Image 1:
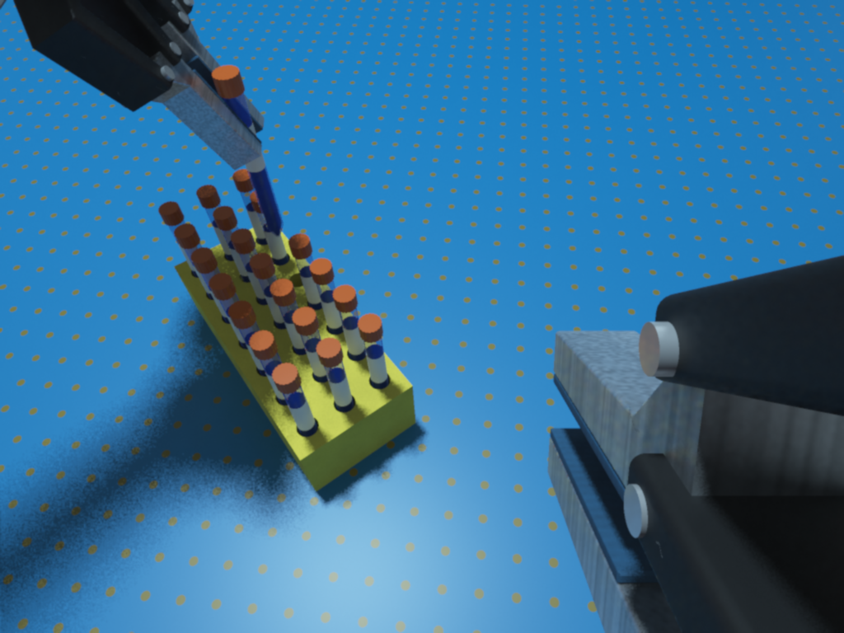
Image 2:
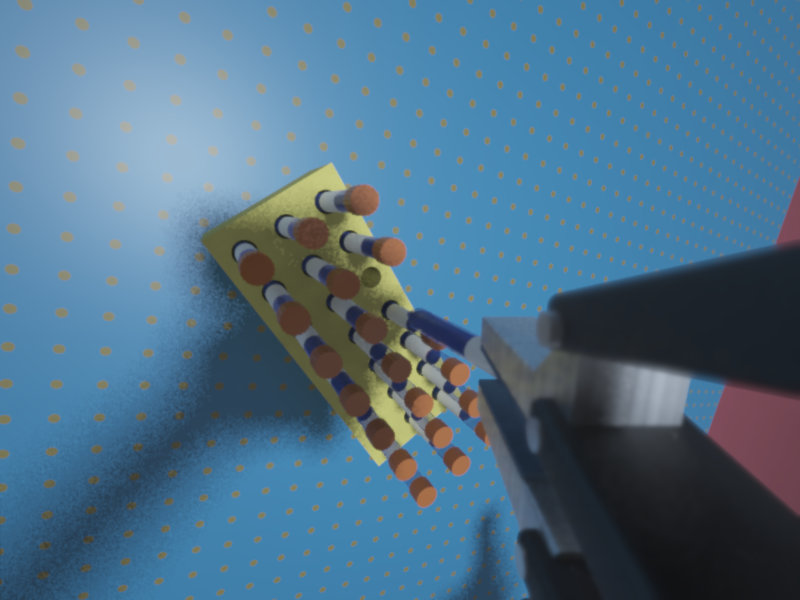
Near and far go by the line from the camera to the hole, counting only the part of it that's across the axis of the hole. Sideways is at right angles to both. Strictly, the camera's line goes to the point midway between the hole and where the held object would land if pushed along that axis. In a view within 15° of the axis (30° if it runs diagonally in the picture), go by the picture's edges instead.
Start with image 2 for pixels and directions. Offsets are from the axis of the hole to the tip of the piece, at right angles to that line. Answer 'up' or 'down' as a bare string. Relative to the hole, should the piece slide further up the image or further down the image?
up
